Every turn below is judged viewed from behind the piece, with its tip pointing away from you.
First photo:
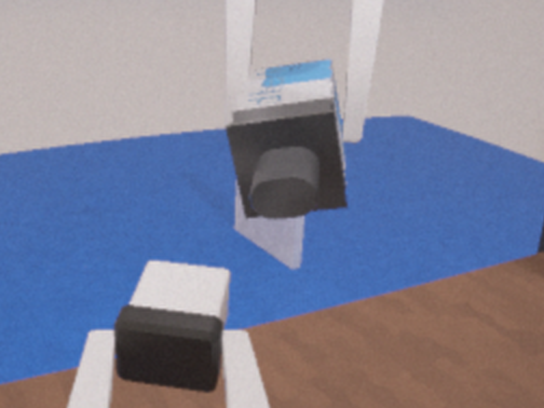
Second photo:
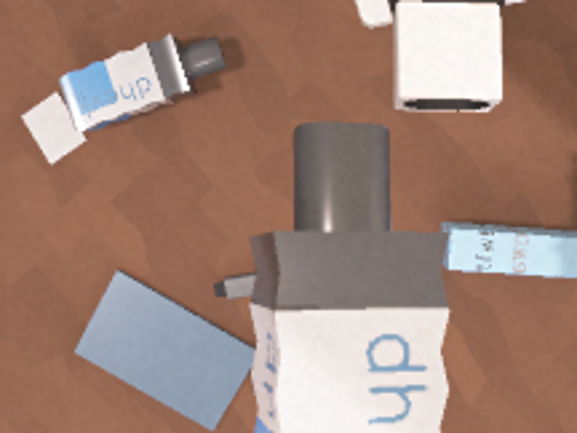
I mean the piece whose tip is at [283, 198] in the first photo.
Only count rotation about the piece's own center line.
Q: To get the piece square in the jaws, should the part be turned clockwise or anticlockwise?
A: Anticlockwise
